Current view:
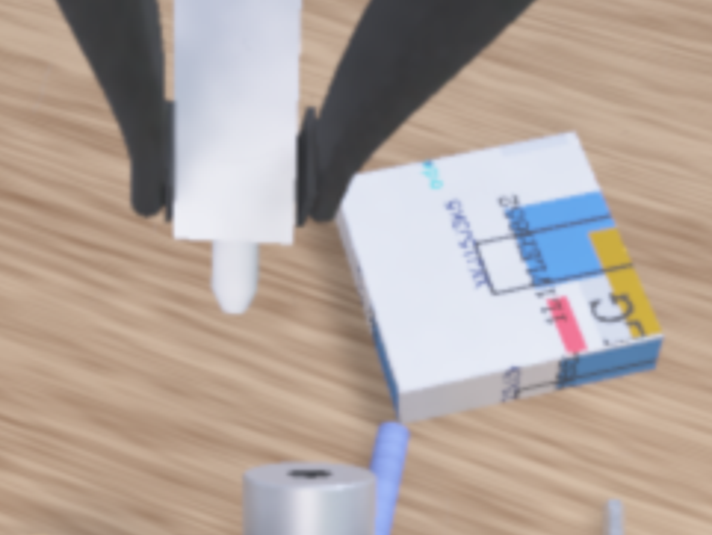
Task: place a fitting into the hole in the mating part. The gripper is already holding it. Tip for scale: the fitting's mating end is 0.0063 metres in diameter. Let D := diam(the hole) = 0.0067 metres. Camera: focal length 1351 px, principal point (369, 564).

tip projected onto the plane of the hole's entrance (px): (235, 472)
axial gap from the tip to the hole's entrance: 23 mm
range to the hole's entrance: 19.3 cm
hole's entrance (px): (309, 473)
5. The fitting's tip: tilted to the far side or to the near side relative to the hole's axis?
far side
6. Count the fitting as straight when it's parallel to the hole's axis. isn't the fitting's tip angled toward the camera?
no
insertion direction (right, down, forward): [-0.02, 0.97, 0.25]
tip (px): (234, 310)
